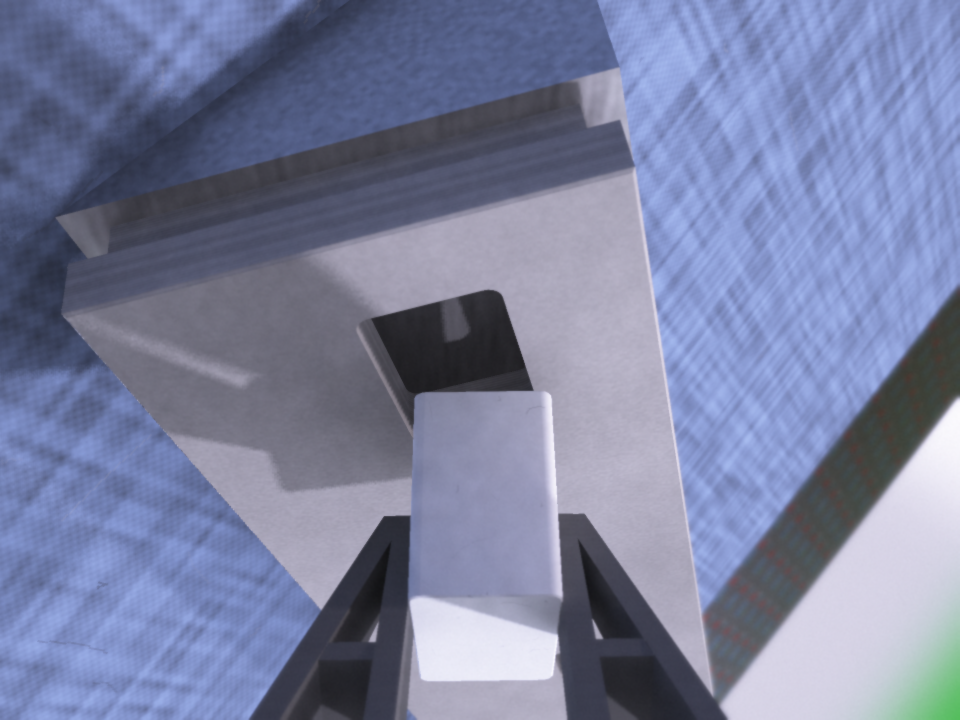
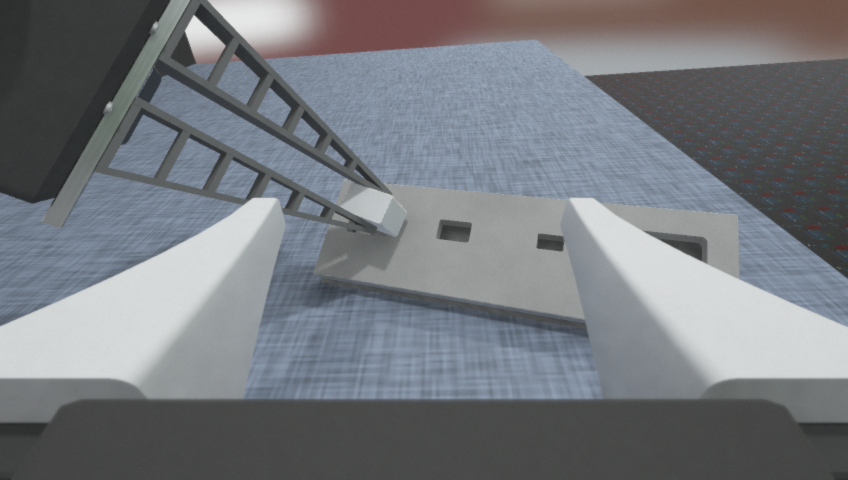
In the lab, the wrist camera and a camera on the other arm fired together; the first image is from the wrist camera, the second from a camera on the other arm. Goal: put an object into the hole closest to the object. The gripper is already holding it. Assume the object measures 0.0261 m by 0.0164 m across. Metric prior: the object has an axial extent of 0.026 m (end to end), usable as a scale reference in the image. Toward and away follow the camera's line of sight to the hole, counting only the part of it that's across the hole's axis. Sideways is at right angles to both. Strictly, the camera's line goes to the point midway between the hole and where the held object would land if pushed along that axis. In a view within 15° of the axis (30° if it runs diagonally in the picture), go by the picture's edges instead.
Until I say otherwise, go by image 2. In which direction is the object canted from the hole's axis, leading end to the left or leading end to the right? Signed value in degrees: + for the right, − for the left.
5
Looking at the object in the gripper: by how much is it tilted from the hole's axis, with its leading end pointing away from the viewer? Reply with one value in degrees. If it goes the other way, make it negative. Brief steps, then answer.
If it were straight, the object would be seen about 32° from end-on
It's seen about 28° from end-on
Its rear end leans 32 - 28 = 4° toward the viewer, so its leading end points away from the viewer
Answer: 4
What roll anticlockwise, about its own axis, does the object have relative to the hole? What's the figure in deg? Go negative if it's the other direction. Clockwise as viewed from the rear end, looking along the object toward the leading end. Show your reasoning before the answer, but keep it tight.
Across its leading end, its midline runs from (377, 230) to (388, 205)
Matched to the hole, that would run from (380, 231) to (386, 204)
So it's rolled about 12° clockwise
Answer: -12
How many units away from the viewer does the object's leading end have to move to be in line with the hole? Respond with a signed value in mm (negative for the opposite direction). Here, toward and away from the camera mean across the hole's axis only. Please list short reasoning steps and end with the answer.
Image 2: leading end at (383, 217), hole at (369, 220)
Image 1: leading end at (483, 447), hole at (453, 371)
Let g be the gap along the axis, d the offset away from image 2's camera, and s the offset to the right in image 2
s ≈ 7.2 mm
In image 2 it looks -3.6 mm out along the axis: 0.54 g + 0.84 d - 0.02 s = -3.6
In image 1 it looks 10.2 mm out along the axis: 0.8 g - 0.51 d + 0.3 s = 10.2
Solving: g = 5.3 mm, d = -7.5 mm
Answer: 7.5
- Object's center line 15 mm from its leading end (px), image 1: (484, 554)
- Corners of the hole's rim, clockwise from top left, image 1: (351, 323), (499, 286), (541, 413), (415, 443)
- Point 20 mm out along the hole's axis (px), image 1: (473, 512)
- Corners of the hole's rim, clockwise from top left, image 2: (353, 205), (394, 209), (386, 236), (345, 231)
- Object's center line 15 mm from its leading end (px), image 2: (373, 209)
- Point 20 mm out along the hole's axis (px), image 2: (357, 205)
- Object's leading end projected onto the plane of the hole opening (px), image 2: (385, 221)
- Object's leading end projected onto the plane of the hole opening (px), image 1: (478, 414)
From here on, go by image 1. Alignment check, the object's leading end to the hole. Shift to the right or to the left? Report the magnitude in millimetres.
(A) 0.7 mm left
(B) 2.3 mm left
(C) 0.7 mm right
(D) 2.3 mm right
B
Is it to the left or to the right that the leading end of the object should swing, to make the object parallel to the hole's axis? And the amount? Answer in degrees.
7° left
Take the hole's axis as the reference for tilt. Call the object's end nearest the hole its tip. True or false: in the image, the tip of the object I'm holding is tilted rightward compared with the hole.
True
